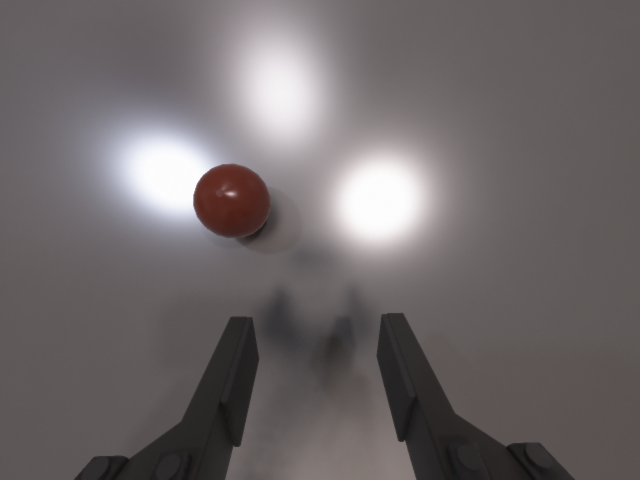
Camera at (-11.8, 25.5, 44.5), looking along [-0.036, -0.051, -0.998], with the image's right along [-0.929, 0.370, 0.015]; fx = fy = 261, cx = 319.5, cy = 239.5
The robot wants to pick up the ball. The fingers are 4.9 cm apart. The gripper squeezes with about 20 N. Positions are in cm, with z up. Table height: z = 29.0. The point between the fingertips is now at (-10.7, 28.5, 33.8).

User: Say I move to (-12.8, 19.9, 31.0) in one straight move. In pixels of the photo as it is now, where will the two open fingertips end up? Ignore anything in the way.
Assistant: (247, 150) and (340, 148)

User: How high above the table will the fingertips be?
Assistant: 2.0 cm

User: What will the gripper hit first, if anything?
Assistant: The ball

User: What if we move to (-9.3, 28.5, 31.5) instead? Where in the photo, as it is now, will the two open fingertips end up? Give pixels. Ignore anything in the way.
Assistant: (241, 334) and (341, 331)

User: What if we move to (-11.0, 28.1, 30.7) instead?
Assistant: (273, 308) and (367, 305)

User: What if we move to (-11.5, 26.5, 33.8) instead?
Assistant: (257, 283) and (378, 281)

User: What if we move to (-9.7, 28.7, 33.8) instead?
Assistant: (234, 352) and (357, 349)

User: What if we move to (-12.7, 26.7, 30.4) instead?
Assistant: (293, 271) and (385, 269)

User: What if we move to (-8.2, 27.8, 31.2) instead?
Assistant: (215, 327) and (314, 324)

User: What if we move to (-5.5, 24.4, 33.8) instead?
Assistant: (98, 289) and (221, 286)
